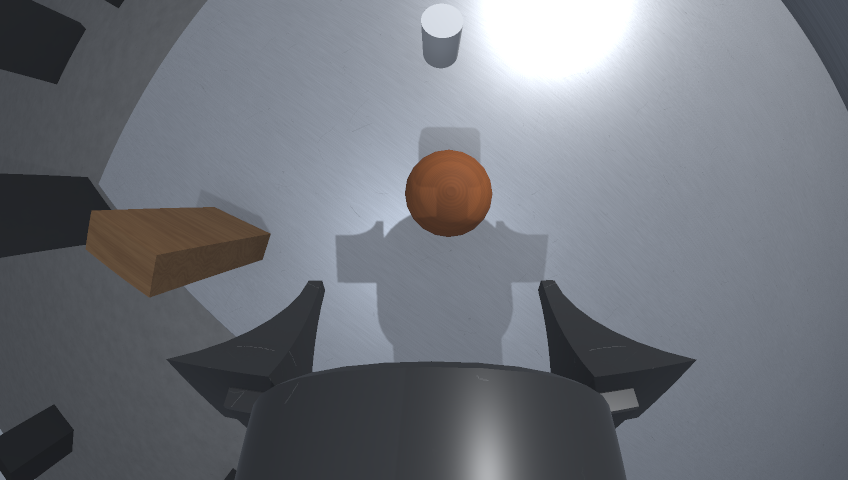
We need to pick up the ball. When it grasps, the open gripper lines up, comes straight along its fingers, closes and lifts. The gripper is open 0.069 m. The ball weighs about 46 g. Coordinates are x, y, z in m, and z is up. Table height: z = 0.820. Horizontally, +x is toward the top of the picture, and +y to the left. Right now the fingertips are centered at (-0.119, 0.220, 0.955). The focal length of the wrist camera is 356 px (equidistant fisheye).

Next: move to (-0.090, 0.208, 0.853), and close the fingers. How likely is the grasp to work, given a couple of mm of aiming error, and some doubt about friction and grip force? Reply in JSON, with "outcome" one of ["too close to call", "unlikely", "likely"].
{"outcome": "likely"}

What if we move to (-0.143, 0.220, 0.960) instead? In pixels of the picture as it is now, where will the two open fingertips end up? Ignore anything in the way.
(324, 360) and (538, 360)

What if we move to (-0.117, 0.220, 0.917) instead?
(349, 261) and (513, 261)
